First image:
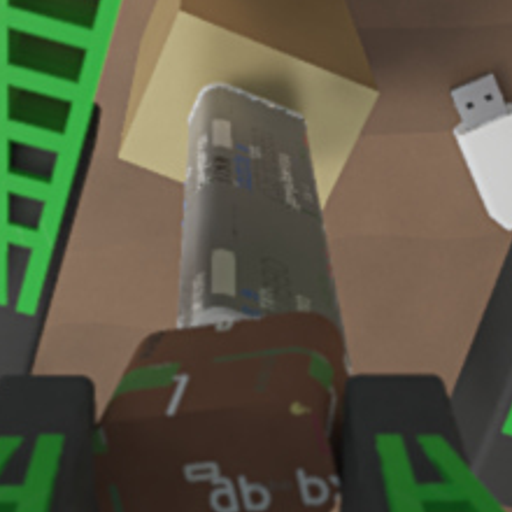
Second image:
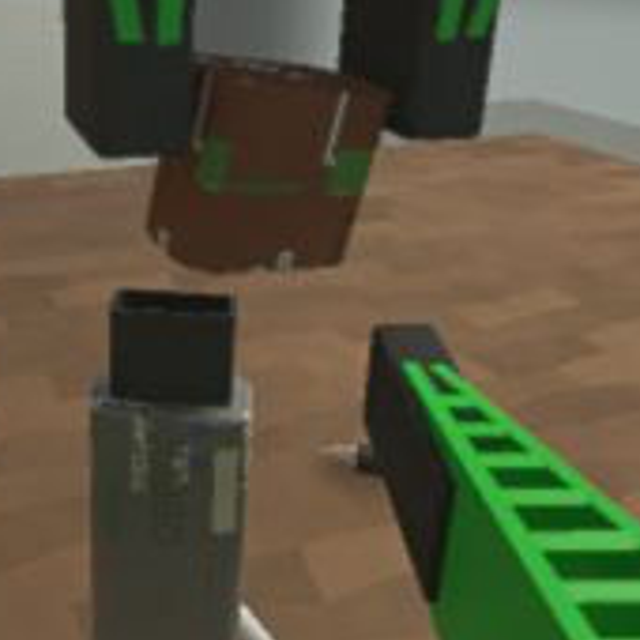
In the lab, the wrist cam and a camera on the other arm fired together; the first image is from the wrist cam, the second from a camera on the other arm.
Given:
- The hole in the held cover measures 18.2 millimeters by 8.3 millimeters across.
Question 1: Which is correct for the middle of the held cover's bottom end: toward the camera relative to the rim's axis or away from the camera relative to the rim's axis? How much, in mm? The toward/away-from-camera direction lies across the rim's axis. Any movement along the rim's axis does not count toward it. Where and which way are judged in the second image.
toward, 13.6 mm

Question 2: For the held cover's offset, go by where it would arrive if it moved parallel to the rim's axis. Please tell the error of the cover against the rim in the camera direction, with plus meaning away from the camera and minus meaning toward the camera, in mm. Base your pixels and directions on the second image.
-13.6 mm

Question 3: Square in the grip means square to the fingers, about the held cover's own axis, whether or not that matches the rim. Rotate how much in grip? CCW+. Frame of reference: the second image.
-13°

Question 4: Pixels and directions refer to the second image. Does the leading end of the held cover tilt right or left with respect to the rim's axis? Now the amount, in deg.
left, 10°

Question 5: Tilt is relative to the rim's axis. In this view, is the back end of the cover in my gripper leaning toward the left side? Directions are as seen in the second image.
No

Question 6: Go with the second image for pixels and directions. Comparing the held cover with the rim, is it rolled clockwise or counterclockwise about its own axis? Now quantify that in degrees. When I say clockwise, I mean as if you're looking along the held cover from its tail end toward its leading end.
counterclockwise, 36°

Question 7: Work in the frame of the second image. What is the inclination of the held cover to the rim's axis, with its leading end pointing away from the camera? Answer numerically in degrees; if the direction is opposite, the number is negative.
0

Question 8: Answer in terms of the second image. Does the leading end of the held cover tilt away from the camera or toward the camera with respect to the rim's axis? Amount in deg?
0°
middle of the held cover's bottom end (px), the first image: (242, 375)
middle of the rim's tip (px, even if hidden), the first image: (267, 428)
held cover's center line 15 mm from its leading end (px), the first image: (219, 445)
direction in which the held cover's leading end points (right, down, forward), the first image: [0.15, -0.32, 0.94]
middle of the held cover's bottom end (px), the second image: (245, 246)
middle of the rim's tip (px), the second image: (174, 301)
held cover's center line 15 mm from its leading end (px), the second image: (277, 120)
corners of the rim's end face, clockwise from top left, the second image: (116, 287), (237, 294), (236, 317), (107, 309)
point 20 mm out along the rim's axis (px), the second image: (177, 159)
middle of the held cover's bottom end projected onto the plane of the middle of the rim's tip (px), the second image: (239, 353)
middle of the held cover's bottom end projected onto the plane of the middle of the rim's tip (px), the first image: (240, 314)

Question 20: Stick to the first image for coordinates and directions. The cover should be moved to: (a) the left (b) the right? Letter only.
b

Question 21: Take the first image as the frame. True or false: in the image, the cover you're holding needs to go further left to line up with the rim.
False
